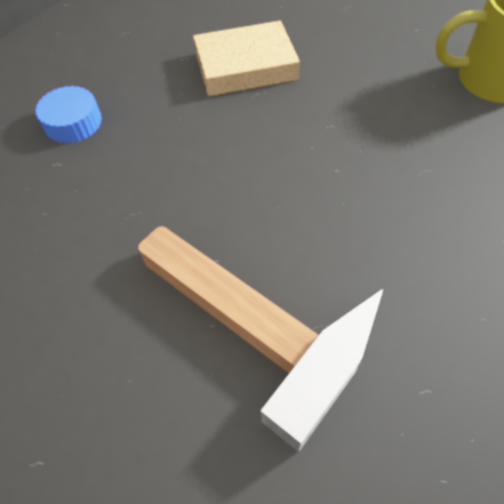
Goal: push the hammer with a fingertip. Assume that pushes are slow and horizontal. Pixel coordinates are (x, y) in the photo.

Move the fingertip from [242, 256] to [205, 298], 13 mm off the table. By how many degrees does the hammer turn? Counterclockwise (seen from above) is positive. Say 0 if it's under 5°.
16
